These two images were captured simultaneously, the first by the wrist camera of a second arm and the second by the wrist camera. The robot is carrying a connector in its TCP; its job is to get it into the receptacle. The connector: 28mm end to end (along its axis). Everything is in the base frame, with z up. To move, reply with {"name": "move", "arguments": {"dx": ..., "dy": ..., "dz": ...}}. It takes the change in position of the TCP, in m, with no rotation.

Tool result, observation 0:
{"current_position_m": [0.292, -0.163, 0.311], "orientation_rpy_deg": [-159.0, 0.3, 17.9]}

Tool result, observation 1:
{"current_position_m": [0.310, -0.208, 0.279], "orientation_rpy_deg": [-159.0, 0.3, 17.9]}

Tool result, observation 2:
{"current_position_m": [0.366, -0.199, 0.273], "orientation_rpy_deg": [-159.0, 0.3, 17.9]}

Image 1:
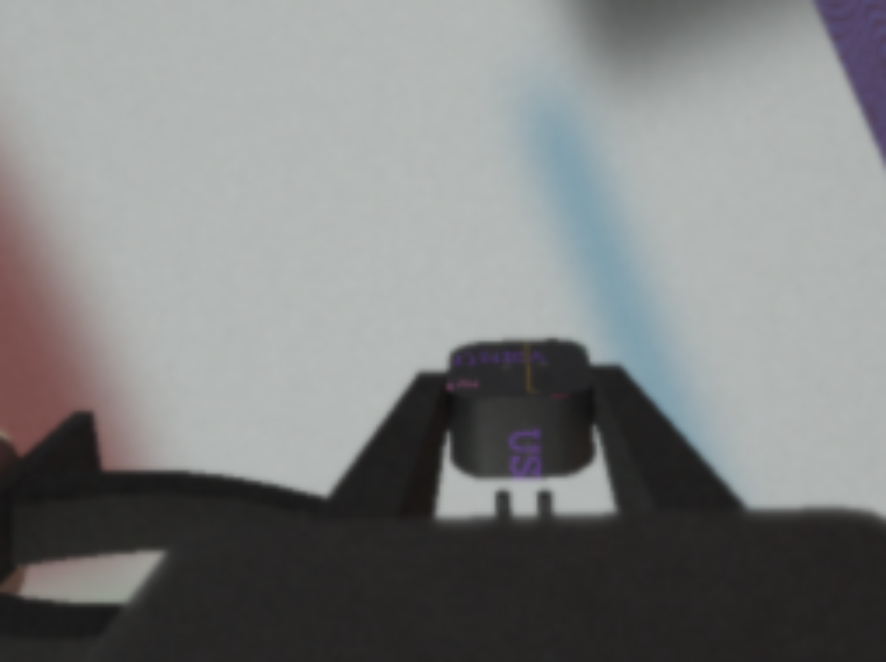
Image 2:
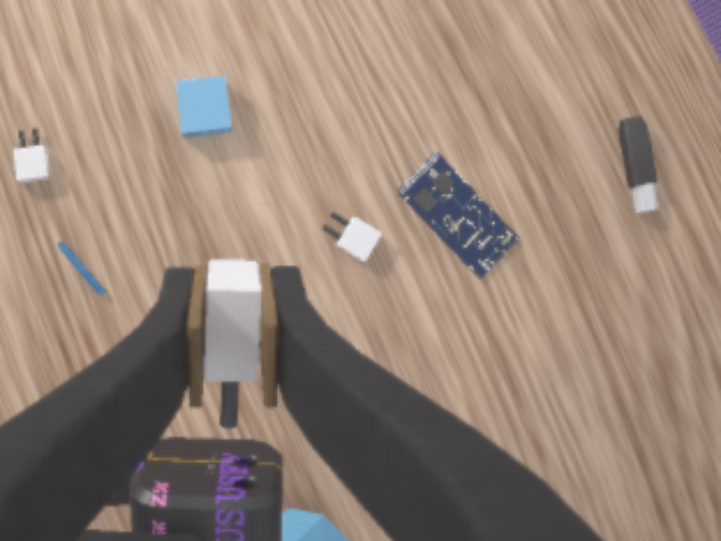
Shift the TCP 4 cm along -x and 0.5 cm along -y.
{"name": "move", "arguments": {"dx": -0.040, "dy": -0.005, "dz": 0.000}}

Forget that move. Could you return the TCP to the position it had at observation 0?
{"name": "move", "arguments": {"dx": -0.074, "dy": 0.036, "dz": 0.038}}
